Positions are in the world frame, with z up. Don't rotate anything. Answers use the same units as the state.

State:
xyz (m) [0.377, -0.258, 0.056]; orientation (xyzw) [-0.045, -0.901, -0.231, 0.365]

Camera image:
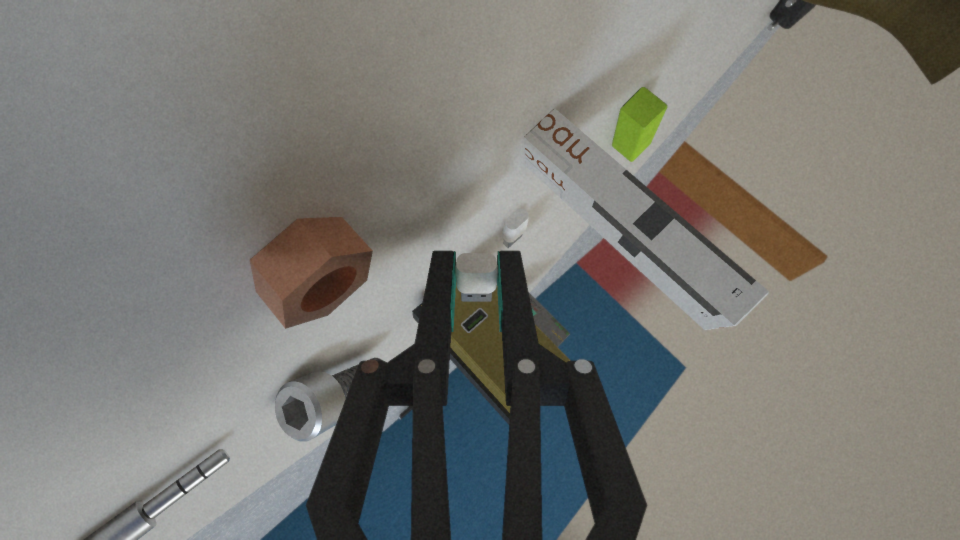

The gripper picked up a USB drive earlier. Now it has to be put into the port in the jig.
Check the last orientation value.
[-0.045, -0.901, -0.231, 0.365]
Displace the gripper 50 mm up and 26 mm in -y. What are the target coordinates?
[0.377, -0.284, 0.106]
